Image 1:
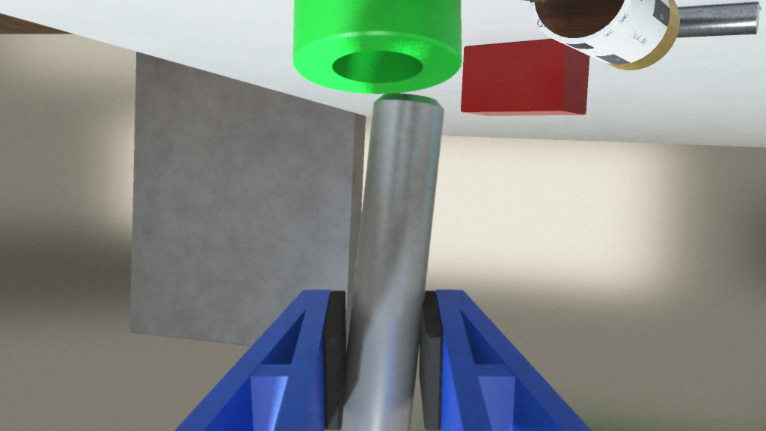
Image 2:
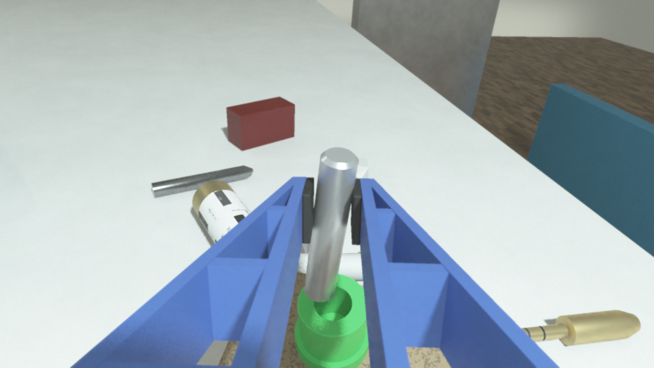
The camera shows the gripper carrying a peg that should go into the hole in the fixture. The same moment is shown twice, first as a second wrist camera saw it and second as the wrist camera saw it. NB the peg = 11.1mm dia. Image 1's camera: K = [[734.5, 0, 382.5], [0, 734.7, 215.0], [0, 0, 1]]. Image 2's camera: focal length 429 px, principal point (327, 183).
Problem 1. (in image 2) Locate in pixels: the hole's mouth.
(333, 302)
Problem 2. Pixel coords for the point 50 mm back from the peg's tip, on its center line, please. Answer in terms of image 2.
(336, 177)
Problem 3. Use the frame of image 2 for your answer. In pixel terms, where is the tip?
(319, 292)
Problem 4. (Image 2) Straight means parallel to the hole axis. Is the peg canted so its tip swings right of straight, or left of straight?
Left
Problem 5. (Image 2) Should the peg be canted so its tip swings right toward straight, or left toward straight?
Right
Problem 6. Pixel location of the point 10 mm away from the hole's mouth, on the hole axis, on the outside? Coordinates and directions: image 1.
(377, 130)
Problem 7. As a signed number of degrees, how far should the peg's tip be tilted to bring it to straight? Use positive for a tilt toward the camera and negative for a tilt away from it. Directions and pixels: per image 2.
-9°
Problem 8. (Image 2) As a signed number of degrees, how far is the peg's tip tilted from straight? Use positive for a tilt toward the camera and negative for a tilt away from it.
+9°
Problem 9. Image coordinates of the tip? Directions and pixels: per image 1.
(409, 98)
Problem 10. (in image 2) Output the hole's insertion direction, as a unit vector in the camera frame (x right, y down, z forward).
[0.00, 0.73, 0.69]
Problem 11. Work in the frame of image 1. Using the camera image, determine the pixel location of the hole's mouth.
(377, 67)
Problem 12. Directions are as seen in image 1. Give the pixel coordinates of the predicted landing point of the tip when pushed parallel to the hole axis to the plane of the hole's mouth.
(409, 71)
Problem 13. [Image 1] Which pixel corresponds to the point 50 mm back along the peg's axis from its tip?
(375, 418)
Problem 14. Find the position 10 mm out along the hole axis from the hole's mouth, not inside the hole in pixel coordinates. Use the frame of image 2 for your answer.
(333, 287)
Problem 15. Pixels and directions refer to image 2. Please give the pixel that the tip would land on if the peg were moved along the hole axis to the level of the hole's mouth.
(319, 298)
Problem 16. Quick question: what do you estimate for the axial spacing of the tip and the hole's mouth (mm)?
4.5 mm
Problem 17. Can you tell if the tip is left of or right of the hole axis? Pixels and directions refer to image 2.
Left
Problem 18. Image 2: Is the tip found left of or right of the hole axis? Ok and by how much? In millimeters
Left, 5.0 mm
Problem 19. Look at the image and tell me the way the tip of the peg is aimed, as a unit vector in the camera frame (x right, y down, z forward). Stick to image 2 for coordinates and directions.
[-0.11, 0.82, 0.57]
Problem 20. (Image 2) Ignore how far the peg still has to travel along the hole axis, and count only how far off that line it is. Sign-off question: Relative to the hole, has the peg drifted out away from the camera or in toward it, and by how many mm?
Out away from the camera, 1.7 mm
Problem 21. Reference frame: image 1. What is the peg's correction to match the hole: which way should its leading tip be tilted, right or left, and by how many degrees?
Left, 6 degrees
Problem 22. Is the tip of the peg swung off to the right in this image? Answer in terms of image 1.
Yes.
